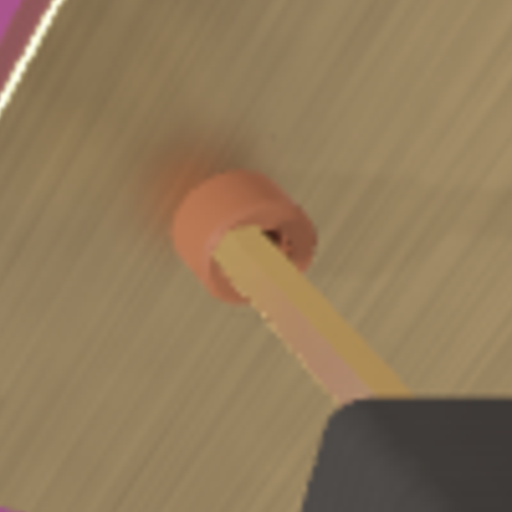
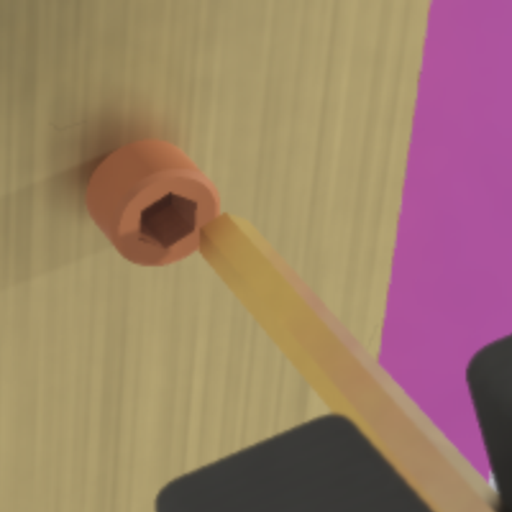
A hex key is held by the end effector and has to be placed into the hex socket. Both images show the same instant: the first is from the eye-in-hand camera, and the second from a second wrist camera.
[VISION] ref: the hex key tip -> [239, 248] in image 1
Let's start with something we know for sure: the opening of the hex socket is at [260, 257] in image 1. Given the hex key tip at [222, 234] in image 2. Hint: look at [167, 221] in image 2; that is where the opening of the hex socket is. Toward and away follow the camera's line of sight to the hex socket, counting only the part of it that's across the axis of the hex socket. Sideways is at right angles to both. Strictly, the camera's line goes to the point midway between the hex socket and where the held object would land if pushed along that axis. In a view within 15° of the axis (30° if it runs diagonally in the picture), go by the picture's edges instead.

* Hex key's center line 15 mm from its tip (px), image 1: [356, 378]
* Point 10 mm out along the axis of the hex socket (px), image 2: [232, 294]
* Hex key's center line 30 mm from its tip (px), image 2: [451, 497]
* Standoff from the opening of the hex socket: 1.8 mm
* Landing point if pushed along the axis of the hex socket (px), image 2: [210, 222]
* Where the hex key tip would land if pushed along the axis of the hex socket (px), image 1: [227, 235]

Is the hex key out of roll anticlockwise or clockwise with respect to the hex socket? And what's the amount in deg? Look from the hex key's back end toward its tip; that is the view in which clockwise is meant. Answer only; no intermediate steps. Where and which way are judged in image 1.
0°

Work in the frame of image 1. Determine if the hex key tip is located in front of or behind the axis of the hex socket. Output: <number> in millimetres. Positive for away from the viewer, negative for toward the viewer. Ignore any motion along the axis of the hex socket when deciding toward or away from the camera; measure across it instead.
-2.7

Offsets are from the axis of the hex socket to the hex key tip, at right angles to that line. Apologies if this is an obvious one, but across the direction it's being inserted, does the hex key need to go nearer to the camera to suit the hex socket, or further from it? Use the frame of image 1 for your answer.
further

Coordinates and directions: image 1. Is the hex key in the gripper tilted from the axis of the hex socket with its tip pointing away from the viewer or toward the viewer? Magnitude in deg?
Toward, 2°

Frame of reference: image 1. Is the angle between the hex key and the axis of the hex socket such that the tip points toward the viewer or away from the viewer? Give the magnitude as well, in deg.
Toward, 2°

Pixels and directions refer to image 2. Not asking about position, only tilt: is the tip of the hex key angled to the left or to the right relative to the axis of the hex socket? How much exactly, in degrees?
Right, 1°

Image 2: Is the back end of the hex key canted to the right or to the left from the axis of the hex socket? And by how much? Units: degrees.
Left, 1°
